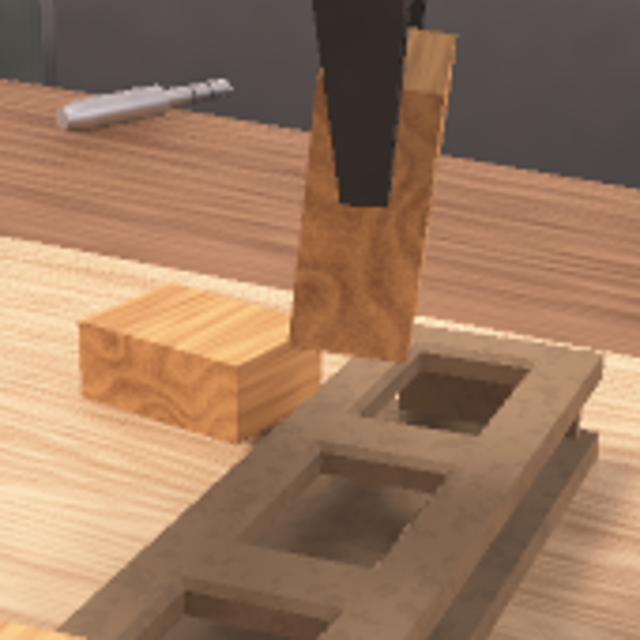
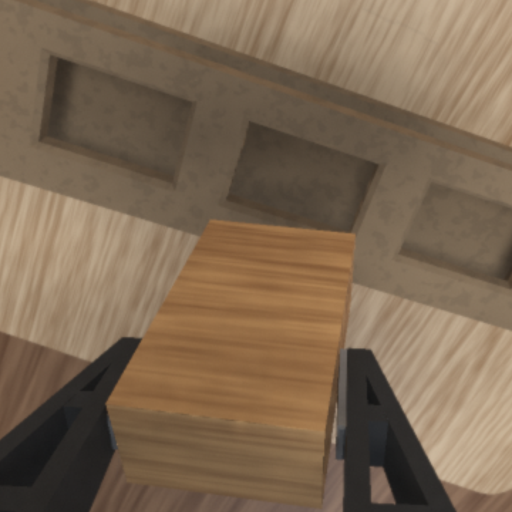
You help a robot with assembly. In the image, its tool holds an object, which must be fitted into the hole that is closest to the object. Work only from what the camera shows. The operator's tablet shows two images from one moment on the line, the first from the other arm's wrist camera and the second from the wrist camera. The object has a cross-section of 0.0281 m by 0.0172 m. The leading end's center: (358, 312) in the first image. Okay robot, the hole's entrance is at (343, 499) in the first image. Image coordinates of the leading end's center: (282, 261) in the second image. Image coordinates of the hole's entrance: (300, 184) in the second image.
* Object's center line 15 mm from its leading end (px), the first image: (369, 223)
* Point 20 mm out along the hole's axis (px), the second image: (292, 223)
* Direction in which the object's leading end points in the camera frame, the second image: [0.11, -0.50, 0.86]
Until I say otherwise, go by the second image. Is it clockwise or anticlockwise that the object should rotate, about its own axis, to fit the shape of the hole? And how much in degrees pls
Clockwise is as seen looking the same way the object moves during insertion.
Clockwise, 17 degrees
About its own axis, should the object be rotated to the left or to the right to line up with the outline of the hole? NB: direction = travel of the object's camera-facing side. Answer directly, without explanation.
Right
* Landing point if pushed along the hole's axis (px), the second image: (298, 192)
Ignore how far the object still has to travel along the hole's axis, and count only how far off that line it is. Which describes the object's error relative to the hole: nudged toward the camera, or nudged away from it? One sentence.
It's nudged away from the camera.
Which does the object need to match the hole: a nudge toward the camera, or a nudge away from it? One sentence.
It needs a nudge toward the camera.
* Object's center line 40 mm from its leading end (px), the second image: (221, 448)
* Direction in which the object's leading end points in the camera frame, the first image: [-0.16, 0.91, 0.38]
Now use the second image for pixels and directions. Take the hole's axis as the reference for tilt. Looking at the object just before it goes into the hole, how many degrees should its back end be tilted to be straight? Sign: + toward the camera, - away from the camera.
+7°
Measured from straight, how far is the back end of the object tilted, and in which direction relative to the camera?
7°, away from the camera
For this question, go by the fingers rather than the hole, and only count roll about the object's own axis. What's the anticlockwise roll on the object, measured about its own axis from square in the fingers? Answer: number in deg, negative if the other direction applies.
0
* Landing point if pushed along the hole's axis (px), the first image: (356, 502)
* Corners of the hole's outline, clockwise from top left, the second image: (248, 122), (379, 166), (348, 241), (224, 202)
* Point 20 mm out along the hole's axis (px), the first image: (345, 383)
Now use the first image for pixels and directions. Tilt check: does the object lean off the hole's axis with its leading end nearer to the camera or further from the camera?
Further
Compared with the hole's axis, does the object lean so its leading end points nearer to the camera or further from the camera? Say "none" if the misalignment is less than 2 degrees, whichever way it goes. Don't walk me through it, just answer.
Further
